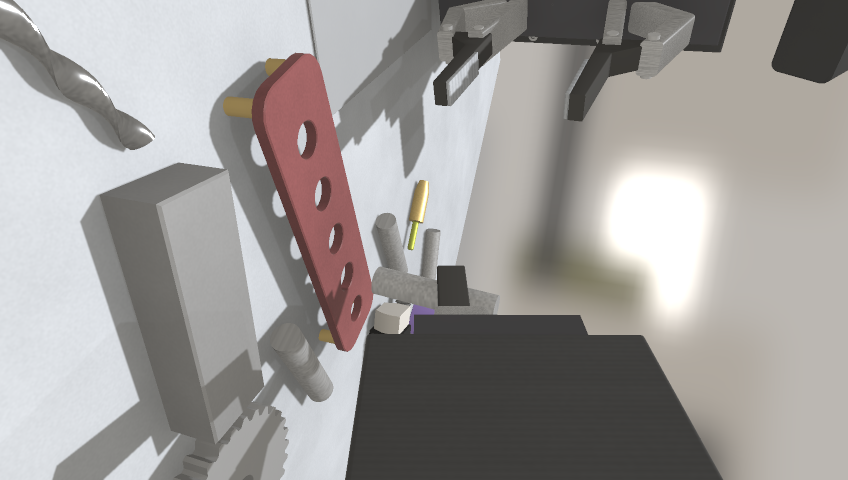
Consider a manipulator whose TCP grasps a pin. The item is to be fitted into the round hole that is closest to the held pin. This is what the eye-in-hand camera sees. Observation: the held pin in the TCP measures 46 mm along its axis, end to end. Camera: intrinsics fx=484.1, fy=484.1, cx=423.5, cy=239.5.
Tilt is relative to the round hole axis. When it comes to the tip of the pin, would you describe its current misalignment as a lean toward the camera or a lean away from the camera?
Away
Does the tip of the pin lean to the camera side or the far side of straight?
It leans to the far side, by 3°.
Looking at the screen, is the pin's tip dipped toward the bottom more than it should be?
No
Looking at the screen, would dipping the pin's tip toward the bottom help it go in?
Yes
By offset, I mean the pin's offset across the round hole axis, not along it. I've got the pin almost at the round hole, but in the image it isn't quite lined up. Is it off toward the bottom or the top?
top
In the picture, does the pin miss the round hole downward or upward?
It misses upward in the picture.
